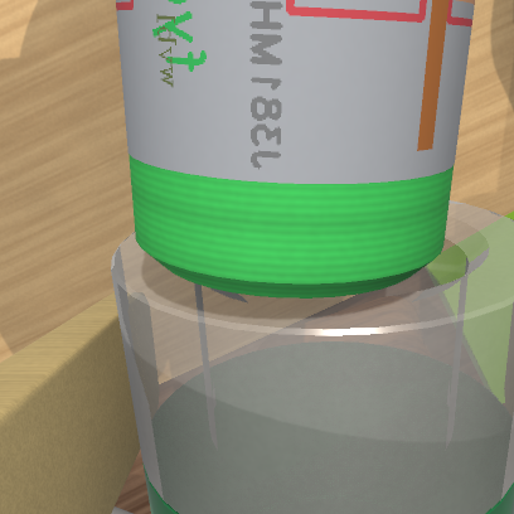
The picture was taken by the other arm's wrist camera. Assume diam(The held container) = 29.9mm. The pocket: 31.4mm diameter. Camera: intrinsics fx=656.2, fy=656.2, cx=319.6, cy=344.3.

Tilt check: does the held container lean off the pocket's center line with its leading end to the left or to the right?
Left
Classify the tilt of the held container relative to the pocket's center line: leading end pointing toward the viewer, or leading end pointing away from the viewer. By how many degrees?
Toward, 1°
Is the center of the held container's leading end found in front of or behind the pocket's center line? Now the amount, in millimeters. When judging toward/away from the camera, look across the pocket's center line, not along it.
In front, 9 mm
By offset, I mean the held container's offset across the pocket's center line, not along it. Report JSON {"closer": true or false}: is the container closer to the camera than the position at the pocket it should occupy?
{"closer": true}
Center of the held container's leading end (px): (290, 251)
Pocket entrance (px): (330, 239)
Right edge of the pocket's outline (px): (467, 237)
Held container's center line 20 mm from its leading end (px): (295, 30)
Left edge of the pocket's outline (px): (192, 242)
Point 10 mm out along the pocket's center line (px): (329, 149)
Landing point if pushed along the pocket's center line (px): (291, 267)
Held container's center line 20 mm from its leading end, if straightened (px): (283, 30)
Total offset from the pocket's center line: 10 mm
